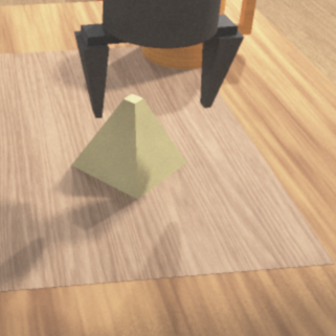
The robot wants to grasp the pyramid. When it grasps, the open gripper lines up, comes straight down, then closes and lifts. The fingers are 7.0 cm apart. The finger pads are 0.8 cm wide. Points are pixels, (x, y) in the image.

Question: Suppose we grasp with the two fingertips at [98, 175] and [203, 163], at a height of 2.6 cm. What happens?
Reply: The fingers miss it, and close on air.
